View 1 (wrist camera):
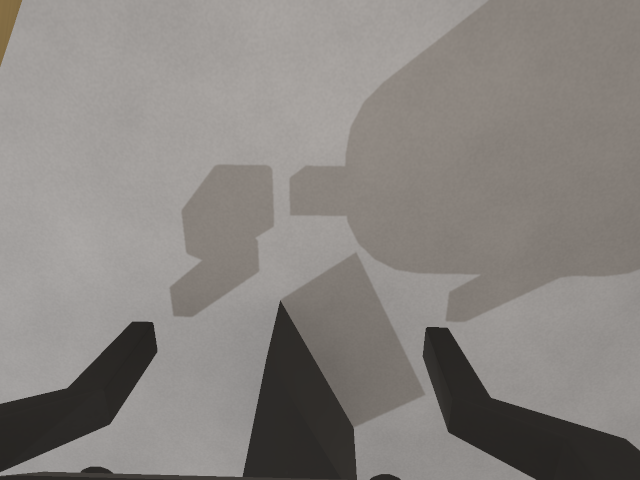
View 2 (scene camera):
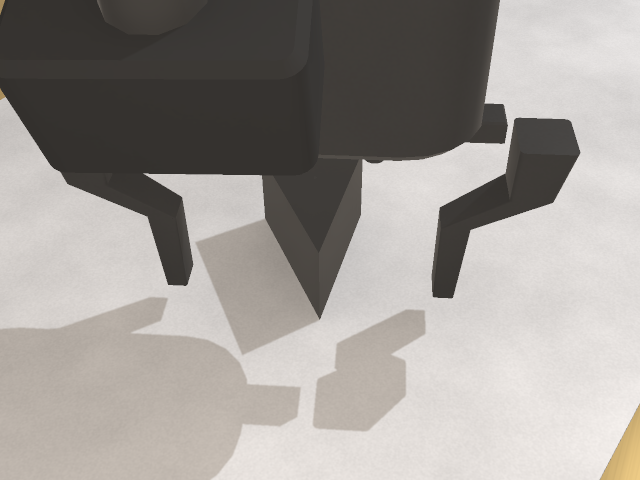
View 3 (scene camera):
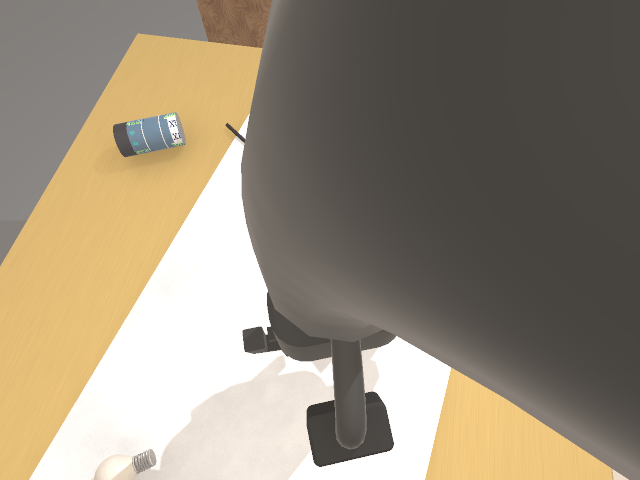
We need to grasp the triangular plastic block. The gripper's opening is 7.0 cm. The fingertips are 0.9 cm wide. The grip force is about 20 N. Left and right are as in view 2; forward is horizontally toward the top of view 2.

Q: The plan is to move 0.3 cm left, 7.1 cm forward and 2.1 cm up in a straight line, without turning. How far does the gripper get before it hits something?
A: All the way
